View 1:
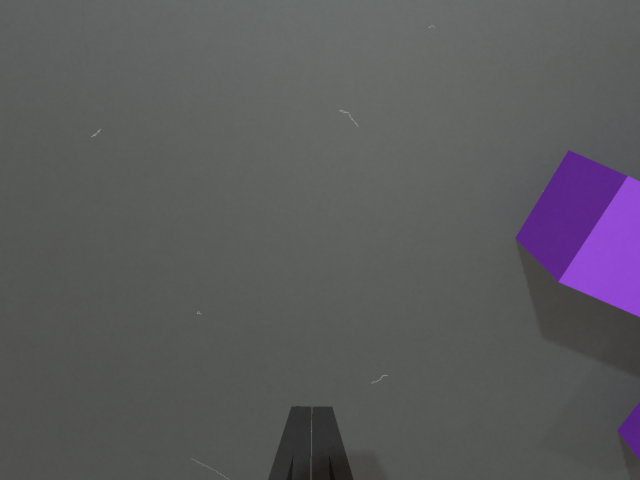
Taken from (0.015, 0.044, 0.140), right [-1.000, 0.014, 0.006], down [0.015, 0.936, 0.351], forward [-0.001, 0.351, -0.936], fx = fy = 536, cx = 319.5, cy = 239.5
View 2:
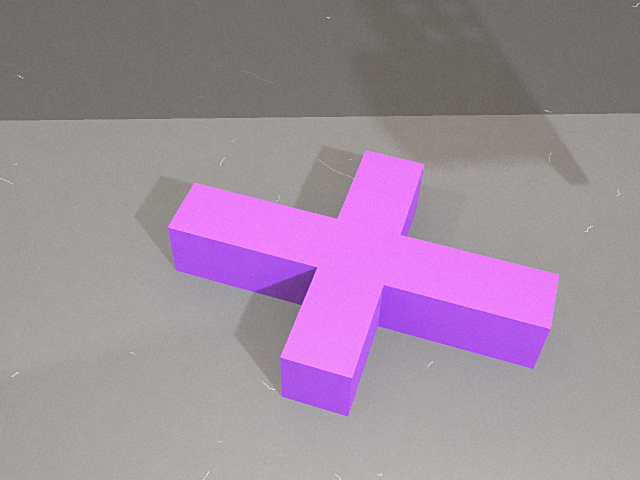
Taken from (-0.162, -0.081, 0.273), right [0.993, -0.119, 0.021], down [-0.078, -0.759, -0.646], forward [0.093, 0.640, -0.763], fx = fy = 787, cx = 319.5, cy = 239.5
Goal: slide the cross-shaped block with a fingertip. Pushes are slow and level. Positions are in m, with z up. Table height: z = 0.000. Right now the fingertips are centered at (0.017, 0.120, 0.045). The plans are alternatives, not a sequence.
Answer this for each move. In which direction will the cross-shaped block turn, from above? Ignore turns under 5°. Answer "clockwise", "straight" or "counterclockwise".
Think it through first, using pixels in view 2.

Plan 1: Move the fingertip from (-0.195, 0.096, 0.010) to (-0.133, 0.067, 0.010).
Center of mass: (357, 272)
Path: (167, 337) to (333, 386)
Looking along the push, its line passes 0.052 m right of the center of mass.
Pushing on the right turns it counterclockwise.
Answer: counterclockwise

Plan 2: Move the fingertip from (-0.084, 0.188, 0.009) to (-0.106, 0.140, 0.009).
Center of mass: (357, 272)
Path: (401, 157) to (372, 236)
The line of the push goes through the center of mass.
That leaves almost no lever to turn it.
Answer: straight

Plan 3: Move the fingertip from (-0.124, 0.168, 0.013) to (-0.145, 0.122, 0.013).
Center of mass: (357, 272)
Path: (324, 187) to (288, 269)
Looking along the push, its line passes 0.028 m right of the center of mass.
Pushing on the right turns it counterclockwise.
Answer: counterclockwise

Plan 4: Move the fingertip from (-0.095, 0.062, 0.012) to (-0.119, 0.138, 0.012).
Center of mass: (357, 272)
Path: (435, 385) to (344, 238)
Looking along the push, its line passes 0.004 m right of the center of mass.
The fingertip meets that side 42° from head-on, so it slides along it, and the force ends up right of the center of mass.
That turns it counterclockwise.
Answer: counterclockwise

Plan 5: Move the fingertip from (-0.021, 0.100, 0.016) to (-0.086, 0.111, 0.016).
Center of mass: (357, 272)
Path: (592, 283) to (433, 275)
Looking along the push, its line passes 0.001 m left of the center of mass.
The fingertip meets that side 75° from head-on, so it slides along it, and the force ends up left of the center of mass.
That turns it clockwise.
Answer: clockwise

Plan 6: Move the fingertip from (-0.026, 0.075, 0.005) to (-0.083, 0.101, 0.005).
Center of mass: (357, 272)
Path: (594, 350) to (442, 310)
The line of the push goes through the center of mass.
That leaves almost no lever to turn it.
Answer: straight

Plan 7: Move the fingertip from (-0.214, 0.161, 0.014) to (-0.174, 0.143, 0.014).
Center of mass: (357, 272)
Path: (125, 213) to (216, 237)
Looking along the push, its line passes 0.001 m right of the center of mass.
That leaves almost no lever to turn it.
Answer: straight

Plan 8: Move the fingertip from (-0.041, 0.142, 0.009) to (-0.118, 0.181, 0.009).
Center of mass: (357, 272)
Path: (514, 222) to (333, 173)
Looking along the push, its line passes 0.057 m right of the center of mass.
Pushing on the right turns it counterclockwise.
Answer: counterclockwise
